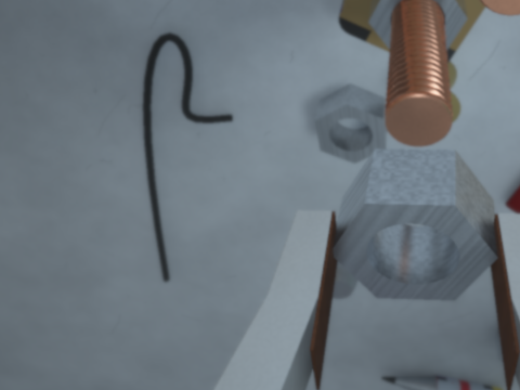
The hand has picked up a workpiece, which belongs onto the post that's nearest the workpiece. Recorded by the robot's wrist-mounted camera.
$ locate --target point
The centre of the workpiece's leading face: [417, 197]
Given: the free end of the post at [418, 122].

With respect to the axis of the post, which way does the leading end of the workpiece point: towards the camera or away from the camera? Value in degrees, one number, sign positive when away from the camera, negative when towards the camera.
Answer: 0
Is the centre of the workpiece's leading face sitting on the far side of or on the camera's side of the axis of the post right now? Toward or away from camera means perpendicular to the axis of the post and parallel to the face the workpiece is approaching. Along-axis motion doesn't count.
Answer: far side
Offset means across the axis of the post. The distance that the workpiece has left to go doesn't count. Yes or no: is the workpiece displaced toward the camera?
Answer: No
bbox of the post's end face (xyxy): [386, 97, 450, 146]
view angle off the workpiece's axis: 47 degrees
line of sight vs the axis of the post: 39 degrees
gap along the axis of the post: 27.0 mm
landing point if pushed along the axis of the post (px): [417, 127]
